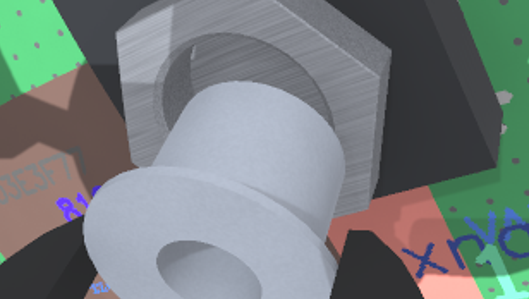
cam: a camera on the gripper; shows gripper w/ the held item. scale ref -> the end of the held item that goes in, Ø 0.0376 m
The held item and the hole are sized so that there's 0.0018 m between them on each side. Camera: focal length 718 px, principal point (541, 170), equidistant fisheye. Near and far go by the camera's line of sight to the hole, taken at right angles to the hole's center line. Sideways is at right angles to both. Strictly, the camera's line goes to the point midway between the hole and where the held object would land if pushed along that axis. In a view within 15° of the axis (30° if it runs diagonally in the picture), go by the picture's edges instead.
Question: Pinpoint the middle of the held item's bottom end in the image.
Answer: (259, 153)
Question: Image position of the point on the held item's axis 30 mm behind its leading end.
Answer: (214, 263)
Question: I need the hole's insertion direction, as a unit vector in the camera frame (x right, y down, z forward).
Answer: [0.02, -0.59, 0.81]
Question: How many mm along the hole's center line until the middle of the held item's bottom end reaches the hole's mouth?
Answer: 9 mm
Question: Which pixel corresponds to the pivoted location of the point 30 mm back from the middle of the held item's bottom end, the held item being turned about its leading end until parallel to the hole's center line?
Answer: (207, 249)
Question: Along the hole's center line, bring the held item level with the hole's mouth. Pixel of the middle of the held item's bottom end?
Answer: (272, 131)
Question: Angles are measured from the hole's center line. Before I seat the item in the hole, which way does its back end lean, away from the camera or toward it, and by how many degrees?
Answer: Away from the camera, by 5 degrees.
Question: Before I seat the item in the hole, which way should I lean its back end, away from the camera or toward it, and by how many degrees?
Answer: Toward the camera, by 5 degrees.
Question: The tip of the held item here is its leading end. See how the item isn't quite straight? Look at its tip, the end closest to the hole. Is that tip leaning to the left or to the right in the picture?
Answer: Left
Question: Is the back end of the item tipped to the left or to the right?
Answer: right
